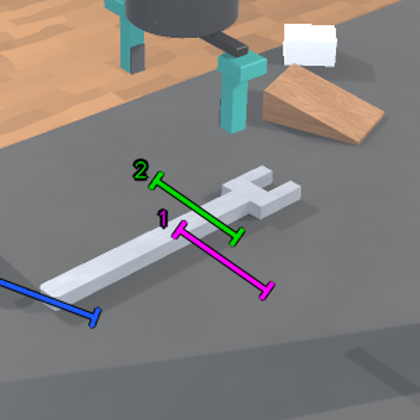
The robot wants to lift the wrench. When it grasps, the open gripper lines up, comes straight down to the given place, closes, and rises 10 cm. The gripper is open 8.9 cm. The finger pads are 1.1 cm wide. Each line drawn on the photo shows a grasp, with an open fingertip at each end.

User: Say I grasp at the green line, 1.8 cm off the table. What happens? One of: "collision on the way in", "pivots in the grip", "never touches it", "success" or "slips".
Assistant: never touches it
